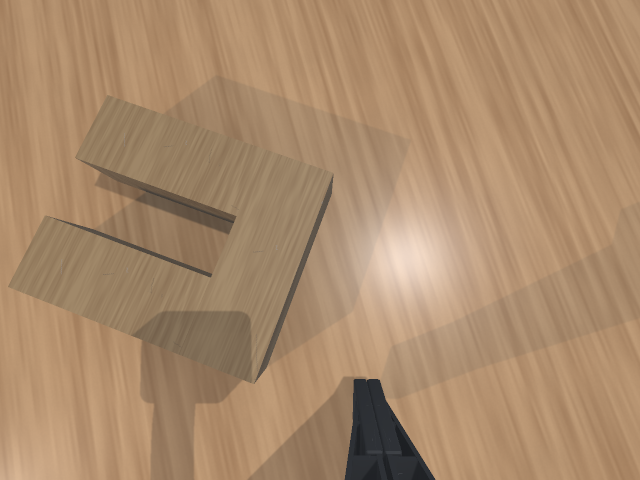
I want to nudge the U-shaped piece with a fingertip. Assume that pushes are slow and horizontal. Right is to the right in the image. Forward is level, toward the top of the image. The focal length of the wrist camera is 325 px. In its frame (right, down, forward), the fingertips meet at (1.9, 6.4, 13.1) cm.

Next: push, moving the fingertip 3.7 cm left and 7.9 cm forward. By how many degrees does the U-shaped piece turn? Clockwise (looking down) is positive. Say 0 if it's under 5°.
-21

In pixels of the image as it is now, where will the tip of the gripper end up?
(278, 209)

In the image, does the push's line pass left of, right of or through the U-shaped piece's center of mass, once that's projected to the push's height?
Right of it

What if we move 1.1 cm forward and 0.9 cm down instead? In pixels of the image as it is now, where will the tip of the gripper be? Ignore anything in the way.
(362, 365)
